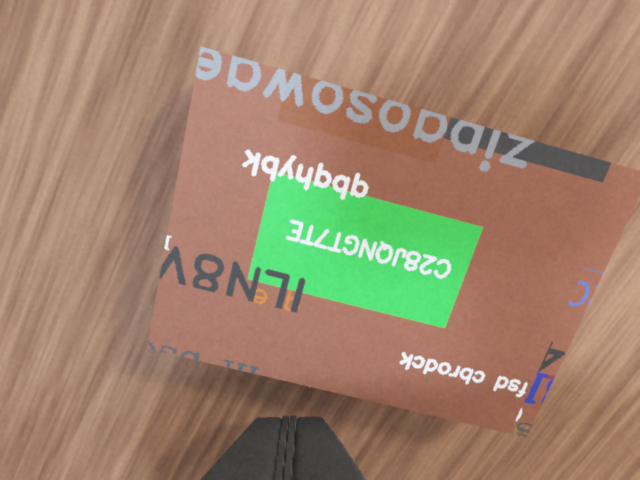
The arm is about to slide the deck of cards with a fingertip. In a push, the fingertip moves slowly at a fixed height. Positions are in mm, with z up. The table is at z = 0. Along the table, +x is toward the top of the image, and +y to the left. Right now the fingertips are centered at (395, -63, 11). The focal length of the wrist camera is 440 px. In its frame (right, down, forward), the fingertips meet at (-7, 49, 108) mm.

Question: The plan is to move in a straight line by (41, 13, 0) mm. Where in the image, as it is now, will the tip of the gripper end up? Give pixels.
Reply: (227, 282)

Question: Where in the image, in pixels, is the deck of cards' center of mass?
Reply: (378, 253)

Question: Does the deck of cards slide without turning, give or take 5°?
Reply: No.
